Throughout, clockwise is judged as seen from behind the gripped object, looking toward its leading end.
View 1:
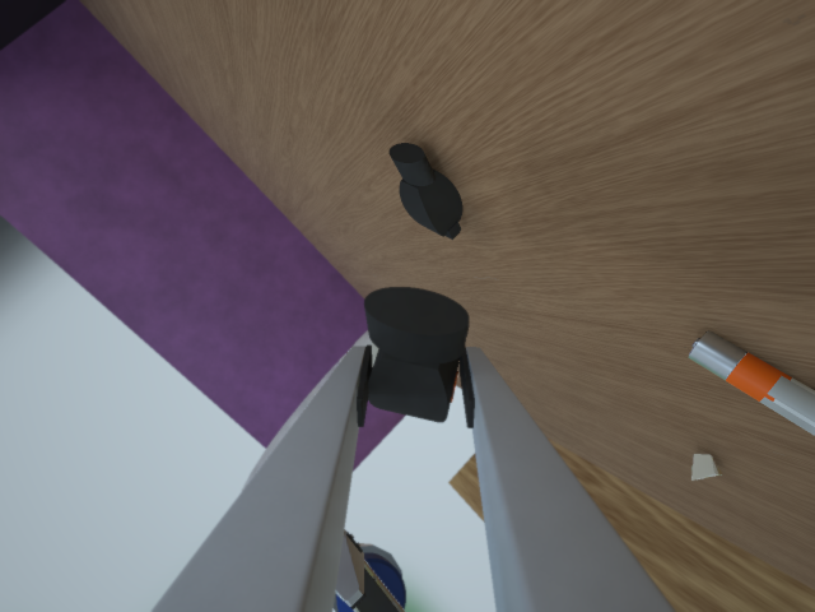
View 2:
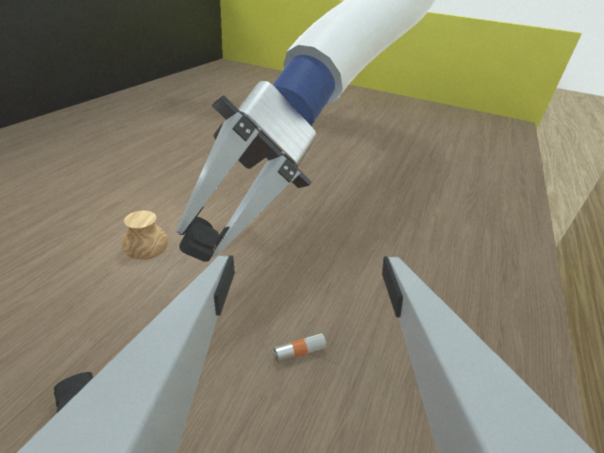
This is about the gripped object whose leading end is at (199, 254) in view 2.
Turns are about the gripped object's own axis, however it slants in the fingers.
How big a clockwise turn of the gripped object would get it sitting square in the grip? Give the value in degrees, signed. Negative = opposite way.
-13.0
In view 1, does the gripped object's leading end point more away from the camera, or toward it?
Away
